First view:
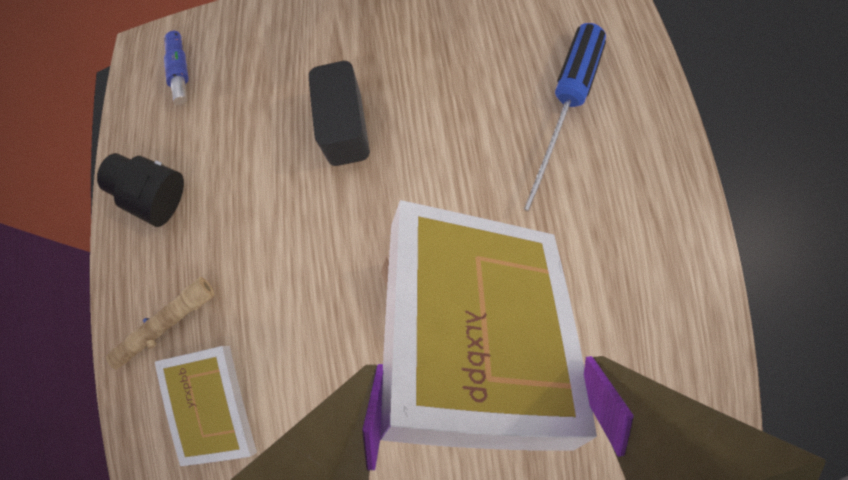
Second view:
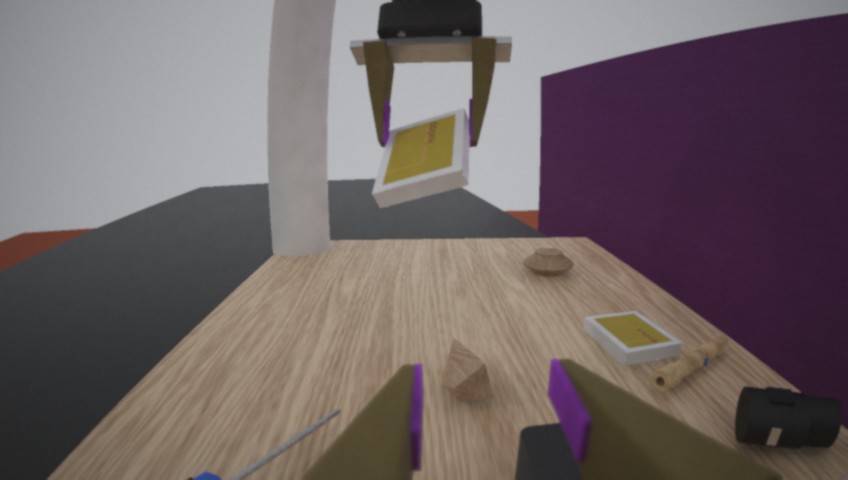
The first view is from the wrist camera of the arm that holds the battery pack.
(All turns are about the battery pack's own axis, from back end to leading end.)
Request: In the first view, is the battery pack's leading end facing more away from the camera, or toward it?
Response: away

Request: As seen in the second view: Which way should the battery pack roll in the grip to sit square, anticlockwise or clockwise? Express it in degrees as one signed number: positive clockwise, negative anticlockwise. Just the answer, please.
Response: +18

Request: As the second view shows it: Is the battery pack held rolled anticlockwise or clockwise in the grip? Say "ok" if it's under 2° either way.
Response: anticlockwise

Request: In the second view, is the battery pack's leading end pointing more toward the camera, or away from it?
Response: toward

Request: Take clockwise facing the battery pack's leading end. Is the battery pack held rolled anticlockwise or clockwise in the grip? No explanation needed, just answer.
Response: anticlockwise
